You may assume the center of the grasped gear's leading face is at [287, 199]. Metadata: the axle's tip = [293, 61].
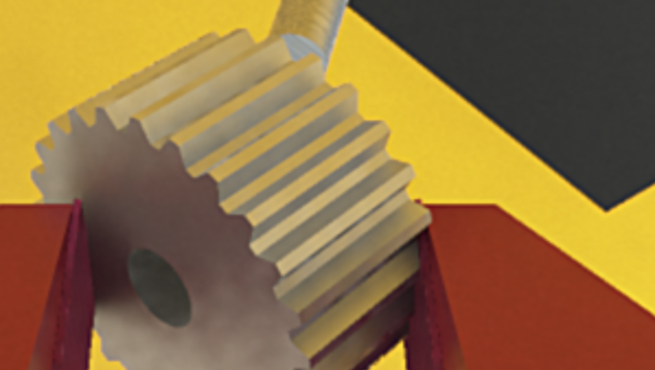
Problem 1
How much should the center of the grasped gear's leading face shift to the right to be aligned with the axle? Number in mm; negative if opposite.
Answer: -3.2
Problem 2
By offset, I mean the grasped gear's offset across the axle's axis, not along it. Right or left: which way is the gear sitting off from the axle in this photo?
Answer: right
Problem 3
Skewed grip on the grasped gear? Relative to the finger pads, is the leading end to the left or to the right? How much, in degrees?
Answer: right, 43°
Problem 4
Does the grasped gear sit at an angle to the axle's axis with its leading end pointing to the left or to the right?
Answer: right
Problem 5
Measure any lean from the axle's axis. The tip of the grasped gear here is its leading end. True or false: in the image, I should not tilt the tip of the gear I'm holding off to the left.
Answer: False
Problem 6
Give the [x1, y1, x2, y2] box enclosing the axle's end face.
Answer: [261, 34, 327, 88]
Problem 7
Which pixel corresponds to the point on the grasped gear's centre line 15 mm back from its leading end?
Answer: [160, 287]
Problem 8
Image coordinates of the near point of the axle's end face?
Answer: [301, 36]
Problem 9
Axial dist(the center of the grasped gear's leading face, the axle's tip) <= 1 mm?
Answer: no
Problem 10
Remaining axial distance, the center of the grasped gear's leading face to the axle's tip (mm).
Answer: 17.9 mm
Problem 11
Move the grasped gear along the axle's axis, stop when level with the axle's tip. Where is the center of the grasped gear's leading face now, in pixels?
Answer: [327, 68]
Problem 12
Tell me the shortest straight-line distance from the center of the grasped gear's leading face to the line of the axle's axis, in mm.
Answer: 3.3 mm
